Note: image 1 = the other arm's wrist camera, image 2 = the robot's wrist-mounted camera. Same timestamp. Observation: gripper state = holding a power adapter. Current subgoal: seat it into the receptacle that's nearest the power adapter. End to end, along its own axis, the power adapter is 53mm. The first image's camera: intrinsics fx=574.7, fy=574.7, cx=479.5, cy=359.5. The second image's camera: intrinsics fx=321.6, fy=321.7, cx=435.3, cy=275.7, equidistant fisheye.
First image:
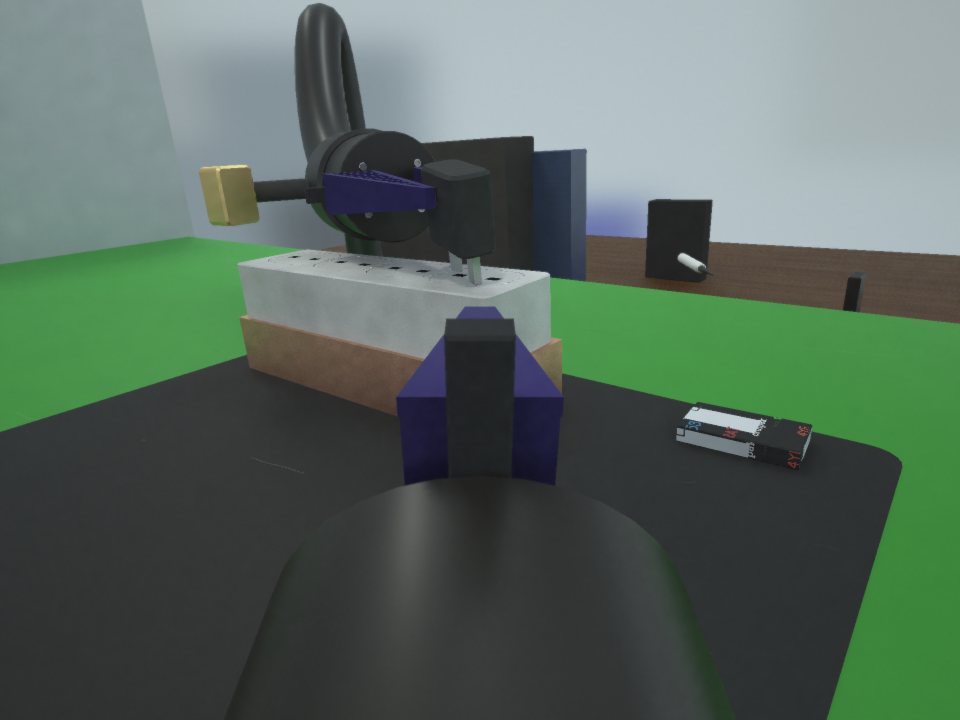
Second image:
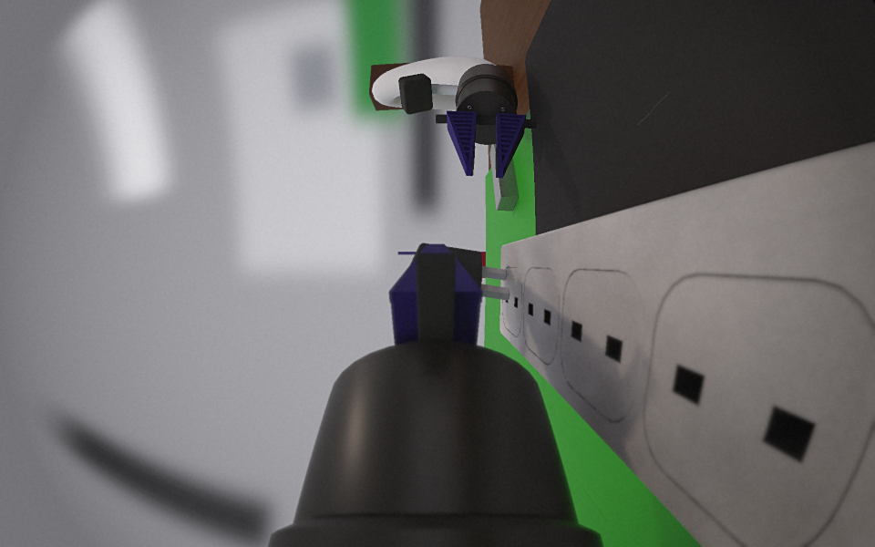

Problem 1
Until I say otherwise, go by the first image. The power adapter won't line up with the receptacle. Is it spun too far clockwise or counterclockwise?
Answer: It's spun 26° too far clockwise.
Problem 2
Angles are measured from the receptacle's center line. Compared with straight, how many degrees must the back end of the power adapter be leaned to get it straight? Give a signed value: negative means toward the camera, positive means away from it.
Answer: +9°
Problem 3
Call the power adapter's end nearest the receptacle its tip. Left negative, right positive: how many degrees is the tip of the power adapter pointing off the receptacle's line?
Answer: 3°
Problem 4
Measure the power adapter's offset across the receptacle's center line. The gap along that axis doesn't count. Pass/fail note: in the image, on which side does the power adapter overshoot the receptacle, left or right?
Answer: Left
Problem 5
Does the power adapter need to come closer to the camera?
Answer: No.
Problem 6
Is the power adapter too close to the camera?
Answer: Yes.
